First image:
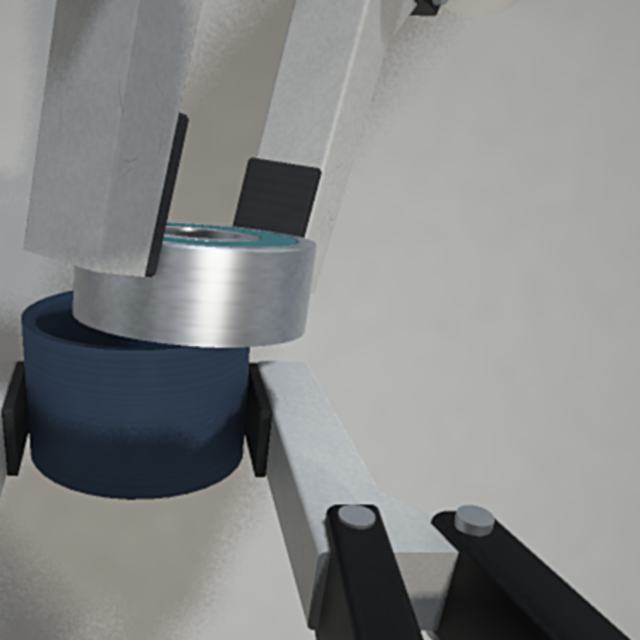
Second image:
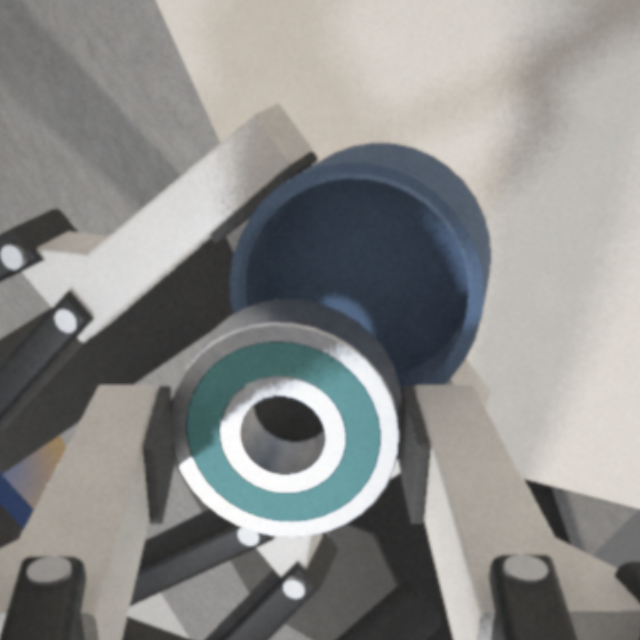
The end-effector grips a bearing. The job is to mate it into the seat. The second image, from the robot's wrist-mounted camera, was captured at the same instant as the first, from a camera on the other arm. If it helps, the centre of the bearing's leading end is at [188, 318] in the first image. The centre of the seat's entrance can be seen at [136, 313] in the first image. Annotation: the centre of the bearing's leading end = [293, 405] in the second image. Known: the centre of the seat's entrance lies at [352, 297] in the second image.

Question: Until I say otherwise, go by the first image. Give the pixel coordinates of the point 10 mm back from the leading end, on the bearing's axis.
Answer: [194, 253]

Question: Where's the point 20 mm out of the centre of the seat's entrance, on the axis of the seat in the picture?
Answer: [136, 199]

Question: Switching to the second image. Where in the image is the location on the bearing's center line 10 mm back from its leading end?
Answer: [285, 428]

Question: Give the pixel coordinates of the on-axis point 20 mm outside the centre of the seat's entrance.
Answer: [328, 334]

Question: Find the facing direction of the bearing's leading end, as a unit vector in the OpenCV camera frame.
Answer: [0.13, -0.45, 0.88]

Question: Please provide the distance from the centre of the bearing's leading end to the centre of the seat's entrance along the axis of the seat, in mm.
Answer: 4.4 mm

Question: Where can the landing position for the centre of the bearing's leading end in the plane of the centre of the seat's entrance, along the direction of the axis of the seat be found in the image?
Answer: [299, 395]

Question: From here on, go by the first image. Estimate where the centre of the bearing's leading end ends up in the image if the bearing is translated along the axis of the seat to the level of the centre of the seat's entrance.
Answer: [187, 344]

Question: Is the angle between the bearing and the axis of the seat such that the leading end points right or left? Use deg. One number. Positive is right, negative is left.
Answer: -3.8

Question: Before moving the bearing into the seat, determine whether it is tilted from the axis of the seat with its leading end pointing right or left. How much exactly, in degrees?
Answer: left, 3.8 deg

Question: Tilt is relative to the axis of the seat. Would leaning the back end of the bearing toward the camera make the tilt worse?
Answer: No

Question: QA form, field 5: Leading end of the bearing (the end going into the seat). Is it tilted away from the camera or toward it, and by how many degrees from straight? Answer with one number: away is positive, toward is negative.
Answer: -4.9°

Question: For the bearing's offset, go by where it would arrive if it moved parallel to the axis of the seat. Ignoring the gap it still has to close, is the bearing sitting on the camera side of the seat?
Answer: Yes

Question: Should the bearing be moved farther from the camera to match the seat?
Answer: Yes

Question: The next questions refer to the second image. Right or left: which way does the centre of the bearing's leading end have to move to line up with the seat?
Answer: right

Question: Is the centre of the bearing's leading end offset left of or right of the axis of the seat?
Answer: left
